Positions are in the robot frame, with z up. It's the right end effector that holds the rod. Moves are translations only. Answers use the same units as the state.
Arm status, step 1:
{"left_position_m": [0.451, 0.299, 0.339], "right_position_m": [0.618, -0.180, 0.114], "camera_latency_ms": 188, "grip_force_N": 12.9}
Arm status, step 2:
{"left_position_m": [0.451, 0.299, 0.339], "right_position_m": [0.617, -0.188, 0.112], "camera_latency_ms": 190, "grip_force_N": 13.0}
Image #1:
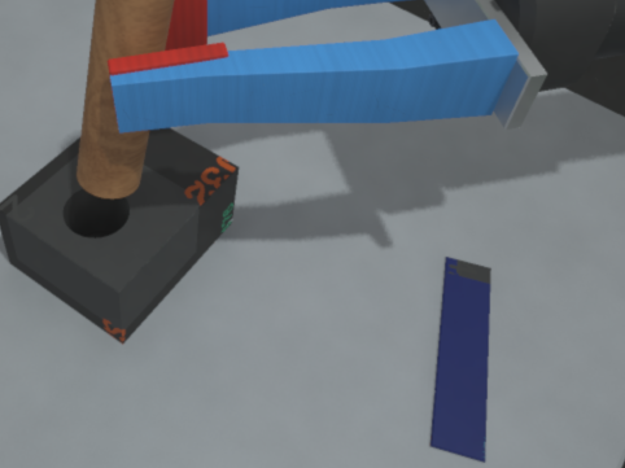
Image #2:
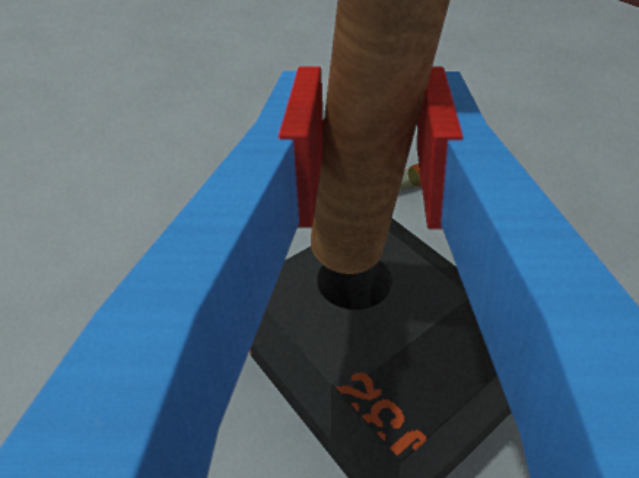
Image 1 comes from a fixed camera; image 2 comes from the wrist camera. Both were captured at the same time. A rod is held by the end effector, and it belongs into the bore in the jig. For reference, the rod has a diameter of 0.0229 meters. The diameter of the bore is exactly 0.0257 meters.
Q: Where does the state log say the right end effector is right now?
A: [0.617, -0.188, 0.112]
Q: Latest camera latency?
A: 190 ms
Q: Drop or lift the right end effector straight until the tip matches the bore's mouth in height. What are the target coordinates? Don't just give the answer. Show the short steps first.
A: Now at [0.617, -0.188, 0.112]
Move by [0.000, 0.000, -0.021]
x: 0.617 + 0.000 = 0.617
y: -0.188 + 0.000 = -0.188
z: 0.112 - 0.021 = 0.091
Answer: [0.617, -0.188, 0.091]
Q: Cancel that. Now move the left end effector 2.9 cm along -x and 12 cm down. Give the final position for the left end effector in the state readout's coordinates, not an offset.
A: [0.422, 0.299, 0.219]
